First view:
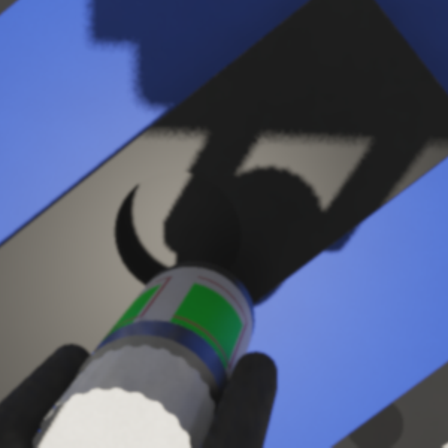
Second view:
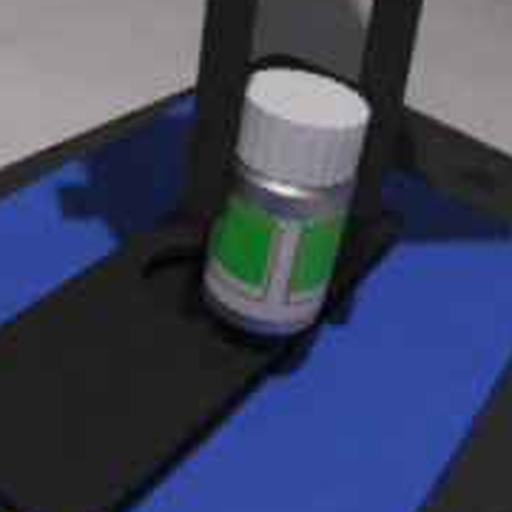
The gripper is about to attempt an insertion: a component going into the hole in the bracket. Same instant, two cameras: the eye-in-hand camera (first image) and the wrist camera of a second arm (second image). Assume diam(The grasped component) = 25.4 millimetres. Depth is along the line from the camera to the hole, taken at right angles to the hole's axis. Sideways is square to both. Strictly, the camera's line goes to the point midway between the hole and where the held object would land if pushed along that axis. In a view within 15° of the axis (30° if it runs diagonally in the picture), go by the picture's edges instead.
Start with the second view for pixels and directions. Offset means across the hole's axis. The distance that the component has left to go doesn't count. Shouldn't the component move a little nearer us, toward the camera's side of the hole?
No
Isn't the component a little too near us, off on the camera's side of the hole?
Yes
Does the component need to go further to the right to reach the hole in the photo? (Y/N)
N
